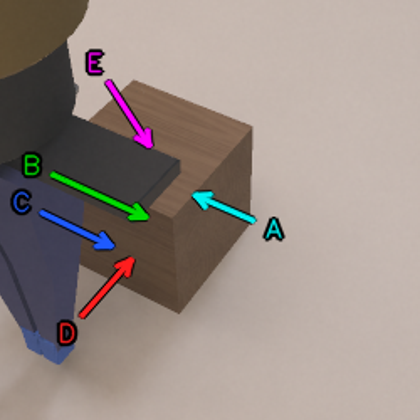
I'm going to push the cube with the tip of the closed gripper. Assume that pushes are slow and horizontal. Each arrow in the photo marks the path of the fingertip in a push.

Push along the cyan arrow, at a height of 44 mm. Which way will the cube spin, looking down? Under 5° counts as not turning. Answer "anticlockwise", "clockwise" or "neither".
neither
